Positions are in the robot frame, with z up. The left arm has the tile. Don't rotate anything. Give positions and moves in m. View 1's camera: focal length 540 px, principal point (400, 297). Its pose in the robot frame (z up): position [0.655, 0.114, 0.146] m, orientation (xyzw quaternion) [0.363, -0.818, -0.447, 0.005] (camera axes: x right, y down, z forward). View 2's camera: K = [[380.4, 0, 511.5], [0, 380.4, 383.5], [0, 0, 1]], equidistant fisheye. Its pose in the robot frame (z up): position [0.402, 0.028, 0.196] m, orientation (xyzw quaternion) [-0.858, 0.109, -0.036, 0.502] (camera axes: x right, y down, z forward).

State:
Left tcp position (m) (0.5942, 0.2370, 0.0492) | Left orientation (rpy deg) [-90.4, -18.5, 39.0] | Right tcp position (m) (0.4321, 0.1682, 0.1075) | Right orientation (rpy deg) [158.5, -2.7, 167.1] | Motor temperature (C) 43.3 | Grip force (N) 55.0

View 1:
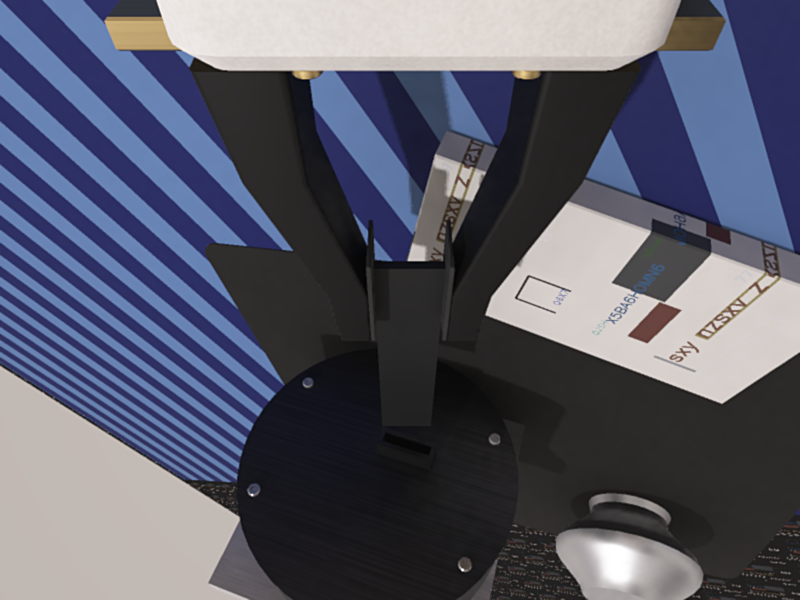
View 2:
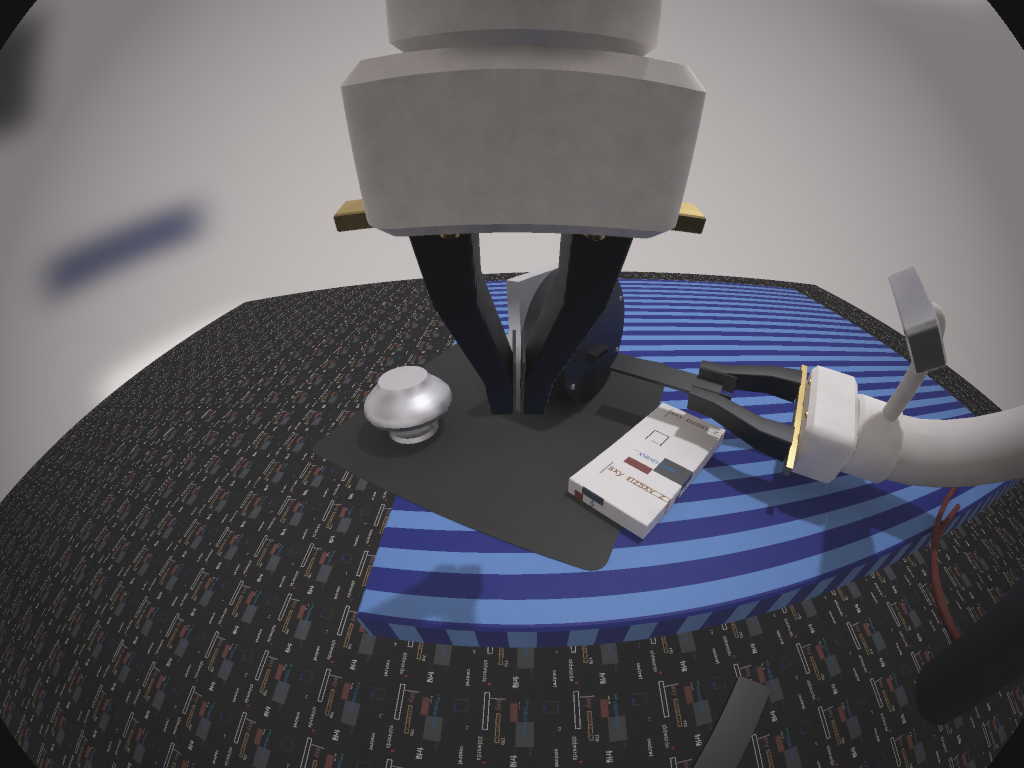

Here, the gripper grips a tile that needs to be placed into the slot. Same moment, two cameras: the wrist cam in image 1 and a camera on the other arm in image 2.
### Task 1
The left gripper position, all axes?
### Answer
(0.5942, 0.2370, 0.0492)
